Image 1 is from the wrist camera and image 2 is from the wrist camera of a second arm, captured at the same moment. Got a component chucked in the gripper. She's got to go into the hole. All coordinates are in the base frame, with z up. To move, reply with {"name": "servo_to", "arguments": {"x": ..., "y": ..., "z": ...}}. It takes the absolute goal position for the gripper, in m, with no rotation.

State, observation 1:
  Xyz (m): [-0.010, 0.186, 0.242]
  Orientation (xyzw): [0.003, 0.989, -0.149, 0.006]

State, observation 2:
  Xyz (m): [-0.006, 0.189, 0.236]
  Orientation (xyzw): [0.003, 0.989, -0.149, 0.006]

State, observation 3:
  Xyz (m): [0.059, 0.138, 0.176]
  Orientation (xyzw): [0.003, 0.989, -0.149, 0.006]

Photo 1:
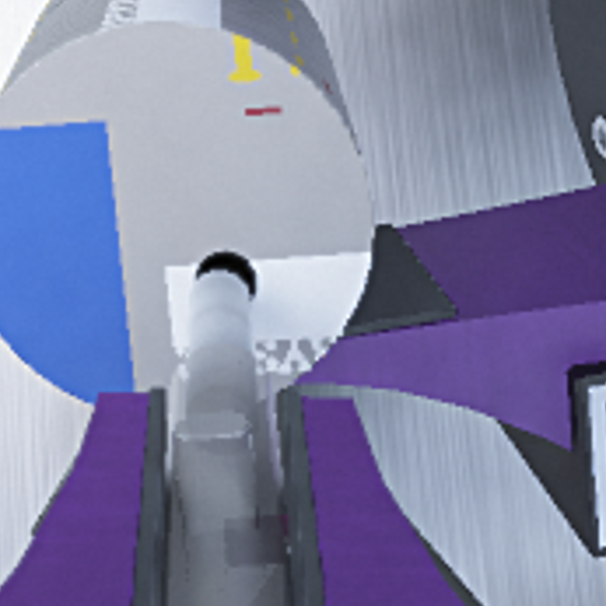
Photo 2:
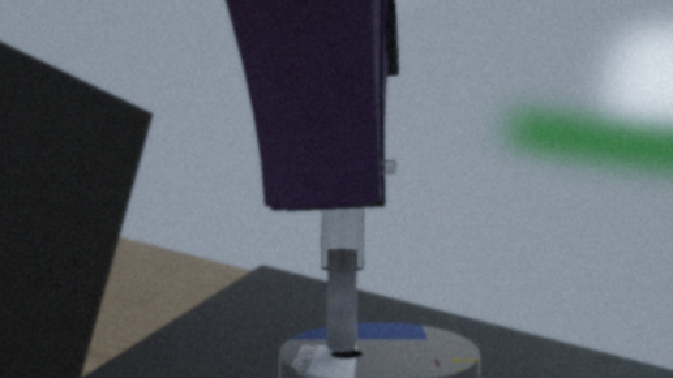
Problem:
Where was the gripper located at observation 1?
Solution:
[-0.010, 0.186, 0.242]
